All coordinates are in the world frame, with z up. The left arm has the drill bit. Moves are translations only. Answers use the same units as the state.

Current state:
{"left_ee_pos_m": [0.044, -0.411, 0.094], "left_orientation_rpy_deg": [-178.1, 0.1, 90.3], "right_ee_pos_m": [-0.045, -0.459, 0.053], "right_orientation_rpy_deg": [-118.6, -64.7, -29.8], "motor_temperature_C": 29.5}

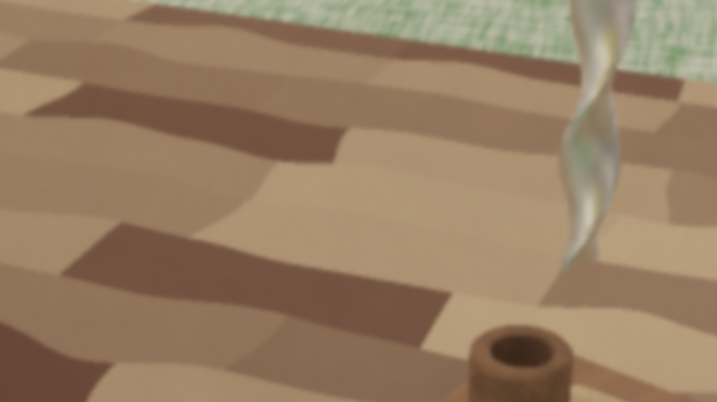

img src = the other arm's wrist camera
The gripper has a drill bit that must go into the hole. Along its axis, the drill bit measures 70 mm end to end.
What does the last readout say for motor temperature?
29.5 C

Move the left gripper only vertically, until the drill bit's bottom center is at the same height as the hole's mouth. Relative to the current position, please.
[0.000, 0.000, -0.009]
